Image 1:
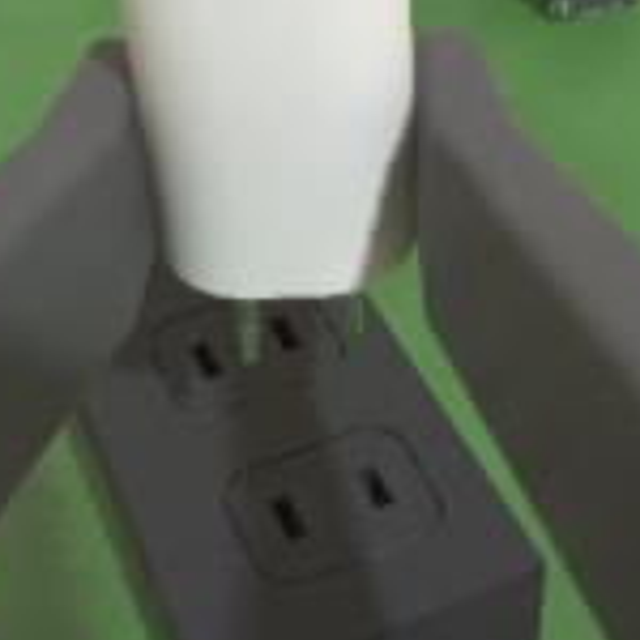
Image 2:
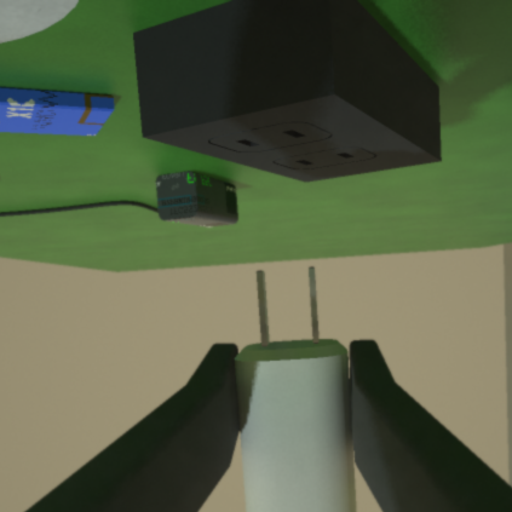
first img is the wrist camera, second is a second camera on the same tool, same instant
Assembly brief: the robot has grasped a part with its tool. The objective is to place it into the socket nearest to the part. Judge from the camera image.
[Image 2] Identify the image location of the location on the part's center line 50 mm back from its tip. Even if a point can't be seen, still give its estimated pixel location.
(298, 465)
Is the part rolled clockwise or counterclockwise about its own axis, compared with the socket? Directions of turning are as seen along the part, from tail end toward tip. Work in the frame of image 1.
clockwise
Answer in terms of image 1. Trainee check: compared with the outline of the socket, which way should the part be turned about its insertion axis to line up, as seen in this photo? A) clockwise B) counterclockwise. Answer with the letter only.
B
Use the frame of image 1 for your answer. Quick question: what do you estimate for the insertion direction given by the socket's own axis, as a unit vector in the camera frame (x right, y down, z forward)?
[0.10, 0.81, 0.58]
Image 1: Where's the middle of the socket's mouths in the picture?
(332, 502)
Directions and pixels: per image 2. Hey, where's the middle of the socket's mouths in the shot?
(270, 138)
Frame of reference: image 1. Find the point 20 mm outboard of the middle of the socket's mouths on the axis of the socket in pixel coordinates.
(323, 406)
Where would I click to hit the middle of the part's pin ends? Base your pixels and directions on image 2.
(285, 268)
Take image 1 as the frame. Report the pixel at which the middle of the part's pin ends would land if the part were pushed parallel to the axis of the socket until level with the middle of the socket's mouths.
(320, 500)
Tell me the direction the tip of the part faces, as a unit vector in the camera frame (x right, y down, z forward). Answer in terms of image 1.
[0.10, 0.81, 0.58]
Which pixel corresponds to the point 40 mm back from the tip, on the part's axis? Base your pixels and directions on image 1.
(276, 75)
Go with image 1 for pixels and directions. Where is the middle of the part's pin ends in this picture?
(304, 344)
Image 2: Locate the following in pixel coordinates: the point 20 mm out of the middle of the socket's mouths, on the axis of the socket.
(276, 223)
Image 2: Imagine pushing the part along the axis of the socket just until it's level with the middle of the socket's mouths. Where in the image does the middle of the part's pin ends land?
(277, 138)
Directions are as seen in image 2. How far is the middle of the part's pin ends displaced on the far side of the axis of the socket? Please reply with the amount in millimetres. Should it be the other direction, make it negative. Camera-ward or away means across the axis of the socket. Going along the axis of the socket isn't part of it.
0.3
